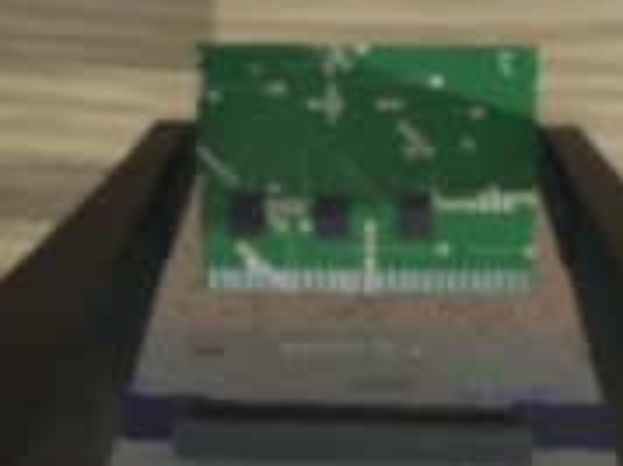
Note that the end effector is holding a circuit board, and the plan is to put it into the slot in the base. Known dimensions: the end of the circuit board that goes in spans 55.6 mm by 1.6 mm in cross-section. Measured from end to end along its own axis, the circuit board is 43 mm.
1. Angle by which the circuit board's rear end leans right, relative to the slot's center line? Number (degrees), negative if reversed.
0

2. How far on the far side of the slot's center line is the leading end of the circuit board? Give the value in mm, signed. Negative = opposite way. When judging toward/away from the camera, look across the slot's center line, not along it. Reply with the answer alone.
2

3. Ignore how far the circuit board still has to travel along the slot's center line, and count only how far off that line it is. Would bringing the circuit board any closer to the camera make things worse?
No

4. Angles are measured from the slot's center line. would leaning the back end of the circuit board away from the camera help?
no

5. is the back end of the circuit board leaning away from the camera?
yes

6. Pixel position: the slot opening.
(352, 414)

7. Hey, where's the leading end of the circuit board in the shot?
(366, 290)

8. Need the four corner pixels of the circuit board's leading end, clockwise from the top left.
(207, 285), (526, 289), (527, 294), (206, 290)

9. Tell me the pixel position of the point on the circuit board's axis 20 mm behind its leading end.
(366, 178)

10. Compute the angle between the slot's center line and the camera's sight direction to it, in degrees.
52

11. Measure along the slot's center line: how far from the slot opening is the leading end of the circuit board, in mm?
22 mm

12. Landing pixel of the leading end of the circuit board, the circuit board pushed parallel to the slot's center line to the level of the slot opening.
(365, 405)

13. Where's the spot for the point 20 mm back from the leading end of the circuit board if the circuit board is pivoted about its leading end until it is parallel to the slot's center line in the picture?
(367, 180)
